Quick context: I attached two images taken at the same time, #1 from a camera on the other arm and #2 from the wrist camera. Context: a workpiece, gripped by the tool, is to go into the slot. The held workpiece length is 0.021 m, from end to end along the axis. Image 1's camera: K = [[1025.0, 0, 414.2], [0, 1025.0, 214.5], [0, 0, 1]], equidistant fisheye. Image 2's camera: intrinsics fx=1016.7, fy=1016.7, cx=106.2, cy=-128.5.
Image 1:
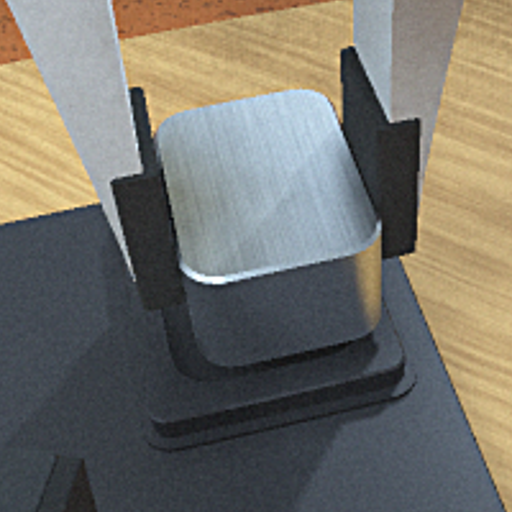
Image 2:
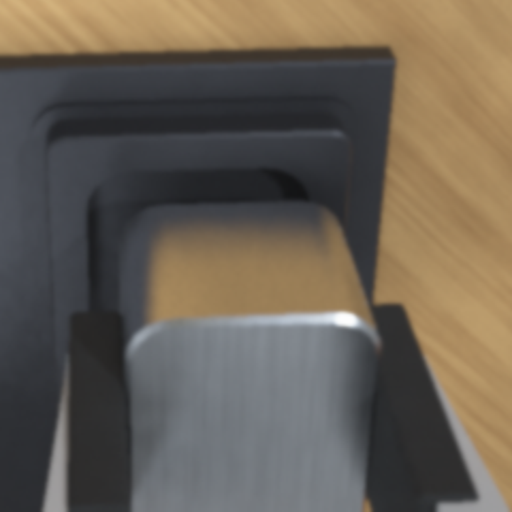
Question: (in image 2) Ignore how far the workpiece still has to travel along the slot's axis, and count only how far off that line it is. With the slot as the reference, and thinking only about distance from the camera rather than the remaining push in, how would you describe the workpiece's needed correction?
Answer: Closer to the camera
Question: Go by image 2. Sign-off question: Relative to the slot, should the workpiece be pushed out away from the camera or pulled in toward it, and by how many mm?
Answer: In toward the camera, 2.3 mm
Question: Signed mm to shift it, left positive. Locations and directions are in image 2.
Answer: 3.7 mm
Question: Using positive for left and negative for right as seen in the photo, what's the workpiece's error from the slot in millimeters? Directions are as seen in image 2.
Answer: -3.7 mm
